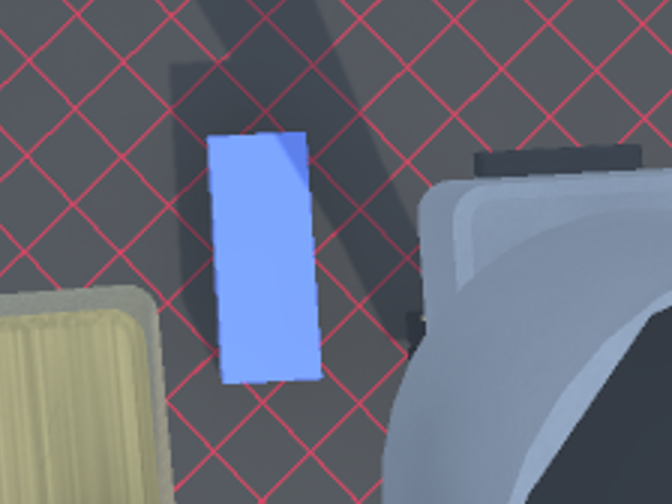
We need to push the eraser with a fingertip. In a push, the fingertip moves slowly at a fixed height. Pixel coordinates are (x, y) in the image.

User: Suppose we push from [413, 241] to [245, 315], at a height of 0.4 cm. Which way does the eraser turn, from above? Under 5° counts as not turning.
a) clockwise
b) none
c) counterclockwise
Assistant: a

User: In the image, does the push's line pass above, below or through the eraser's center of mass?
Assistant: Below it

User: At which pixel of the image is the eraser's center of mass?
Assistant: [262, 254]

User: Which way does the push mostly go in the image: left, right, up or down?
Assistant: left
